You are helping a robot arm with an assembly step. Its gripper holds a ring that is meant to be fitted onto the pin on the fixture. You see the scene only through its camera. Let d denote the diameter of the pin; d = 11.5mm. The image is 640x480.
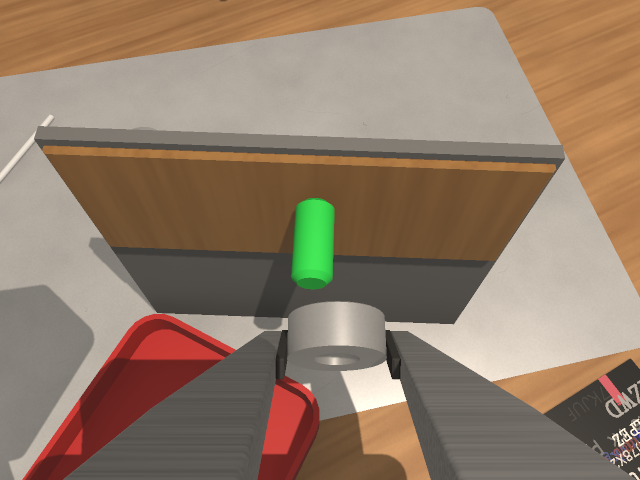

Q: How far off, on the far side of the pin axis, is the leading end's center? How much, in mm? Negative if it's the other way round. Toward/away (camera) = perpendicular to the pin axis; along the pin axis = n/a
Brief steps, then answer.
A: Leading end at [336, 317], pin at [311, 283]
Gap along the axis ≈ 9.1 mm
Pushed straight on, it lands at [337, 286]
Its miss has a component of 1.7 px away from the camera
Scale that way ≈ 1.42 px/mm
Offset = 1.7 / 1.42 = 1.2 mm
Answer: 1.2

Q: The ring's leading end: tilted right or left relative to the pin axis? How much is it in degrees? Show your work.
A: Leading end at [336, 317]
10 mm back along its center line: [336, 354]
If it were straight, that would be at [335, 353]
The difference has a component of 1.5 px right
At about 3.83 px/mm, that's 1.5 / 3.83 = 0.4 mm
Its back end leans asin(0.4 / 10) = 2° that way, so its leading end points left
Answer: Left, 2 deg

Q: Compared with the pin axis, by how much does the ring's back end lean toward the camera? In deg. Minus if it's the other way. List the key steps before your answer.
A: If it were straight, the ring would be seen about 70° from end-on
It's seen about 71° from end-on
Its back end leans 71 - 70 = 1° away from the camera, so its leading end points toward the camera
Answer: -1

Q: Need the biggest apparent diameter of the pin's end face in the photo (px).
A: 29 px

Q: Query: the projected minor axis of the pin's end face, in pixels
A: 11 px

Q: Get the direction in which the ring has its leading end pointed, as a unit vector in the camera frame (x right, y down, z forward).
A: [0.00, -0.89, 0.45]
